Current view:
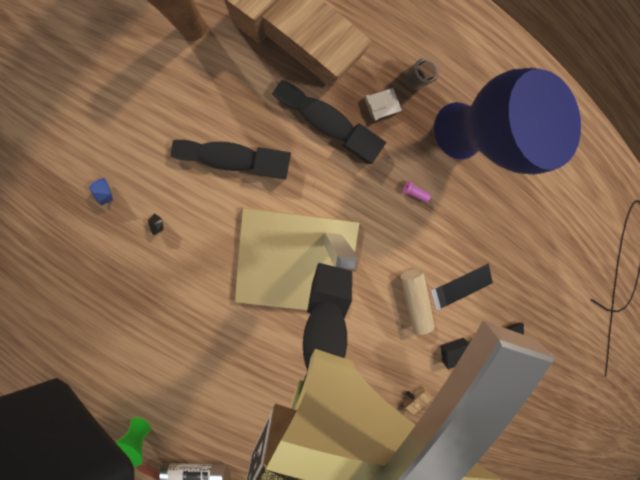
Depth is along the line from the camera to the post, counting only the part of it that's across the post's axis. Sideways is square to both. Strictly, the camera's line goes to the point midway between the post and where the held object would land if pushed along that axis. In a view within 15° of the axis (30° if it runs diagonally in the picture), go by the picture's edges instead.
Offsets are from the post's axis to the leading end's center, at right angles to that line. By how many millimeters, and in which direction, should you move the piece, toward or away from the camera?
1 mm toward the camera
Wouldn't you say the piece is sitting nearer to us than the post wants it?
No
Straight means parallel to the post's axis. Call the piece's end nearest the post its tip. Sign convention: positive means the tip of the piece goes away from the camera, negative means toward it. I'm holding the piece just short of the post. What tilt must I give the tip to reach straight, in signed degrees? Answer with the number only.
14
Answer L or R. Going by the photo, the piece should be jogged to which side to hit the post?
R
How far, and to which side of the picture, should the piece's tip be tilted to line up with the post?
18° to the left
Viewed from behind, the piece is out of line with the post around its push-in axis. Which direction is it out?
Clockwise
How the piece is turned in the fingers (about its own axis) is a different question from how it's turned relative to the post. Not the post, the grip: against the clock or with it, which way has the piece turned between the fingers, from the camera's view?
against
